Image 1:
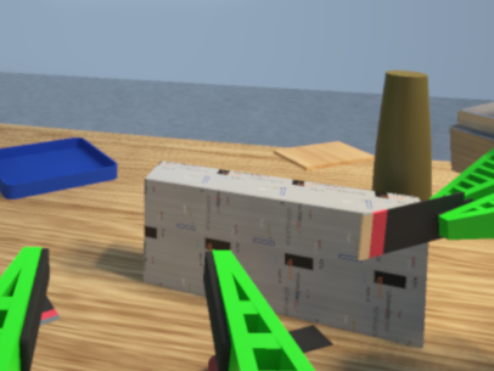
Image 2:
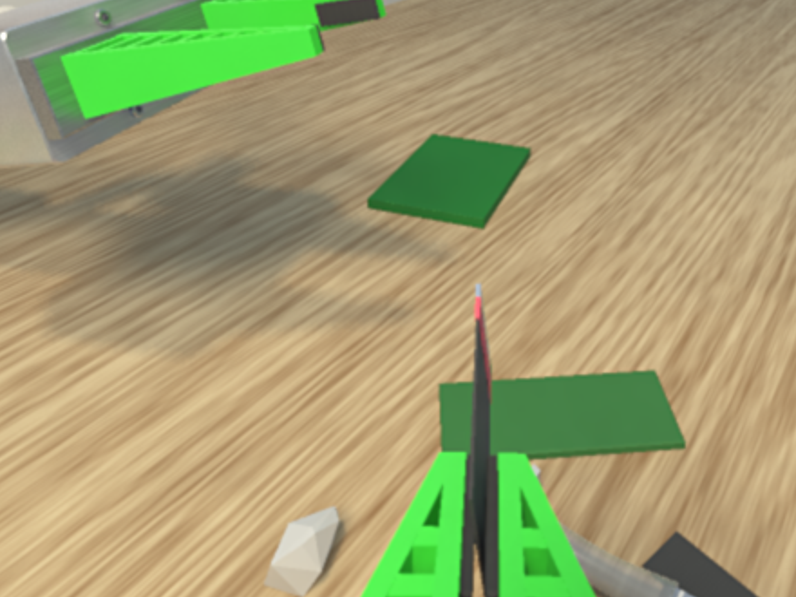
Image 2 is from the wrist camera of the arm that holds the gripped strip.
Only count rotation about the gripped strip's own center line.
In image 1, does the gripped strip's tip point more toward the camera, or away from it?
Toward
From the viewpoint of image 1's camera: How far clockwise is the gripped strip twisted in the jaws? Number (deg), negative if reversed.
8
